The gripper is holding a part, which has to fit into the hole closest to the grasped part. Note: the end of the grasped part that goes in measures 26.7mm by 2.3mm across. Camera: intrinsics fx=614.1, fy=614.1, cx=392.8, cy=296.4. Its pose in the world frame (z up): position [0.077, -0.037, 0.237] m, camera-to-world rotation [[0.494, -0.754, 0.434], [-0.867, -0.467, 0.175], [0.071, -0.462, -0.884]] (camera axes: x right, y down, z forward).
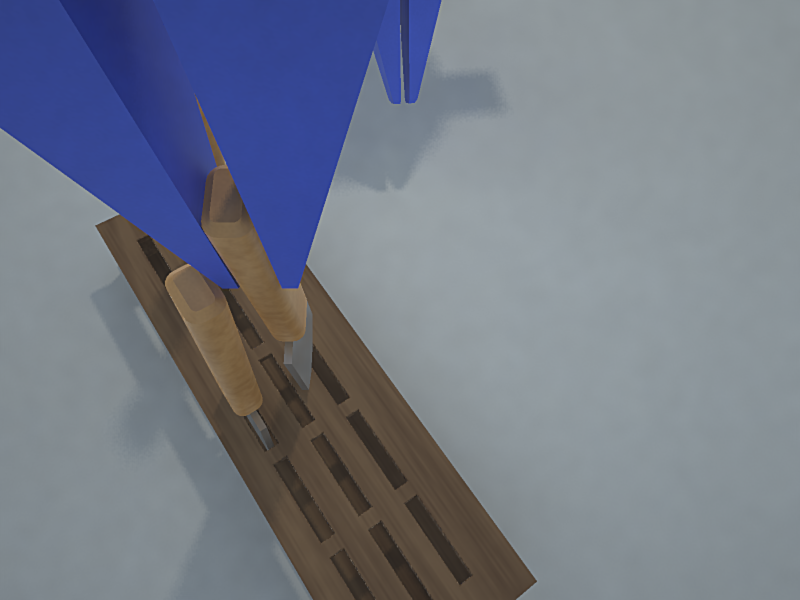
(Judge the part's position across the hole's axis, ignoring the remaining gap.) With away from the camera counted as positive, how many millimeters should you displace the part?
-3.6 mm
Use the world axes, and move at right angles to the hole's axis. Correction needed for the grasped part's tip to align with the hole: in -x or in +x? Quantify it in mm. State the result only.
0.7 mm -x
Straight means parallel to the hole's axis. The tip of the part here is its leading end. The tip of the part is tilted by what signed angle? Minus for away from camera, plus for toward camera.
-7.0°
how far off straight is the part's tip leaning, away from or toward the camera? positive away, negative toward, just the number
+7.0°
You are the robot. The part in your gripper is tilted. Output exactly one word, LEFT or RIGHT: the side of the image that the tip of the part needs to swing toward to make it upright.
LEFT
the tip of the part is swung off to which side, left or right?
right
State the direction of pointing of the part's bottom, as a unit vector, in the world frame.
[0.15, 0.01, -0.99]
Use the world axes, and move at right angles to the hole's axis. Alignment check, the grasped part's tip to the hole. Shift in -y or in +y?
-y
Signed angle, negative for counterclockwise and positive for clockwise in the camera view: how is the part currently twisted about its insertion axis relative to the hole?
35.0°
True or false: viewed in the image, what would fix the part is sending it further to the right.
True
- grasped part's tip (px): (310, 357)
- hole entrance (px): (321, 368)
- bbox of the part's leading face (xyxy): [308, 342, 312, 372]
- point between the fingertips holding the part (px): (263, 274)
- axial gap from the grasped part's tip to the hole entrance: 2.8 mm
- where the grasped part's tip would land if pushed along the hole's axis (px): (310, 360)
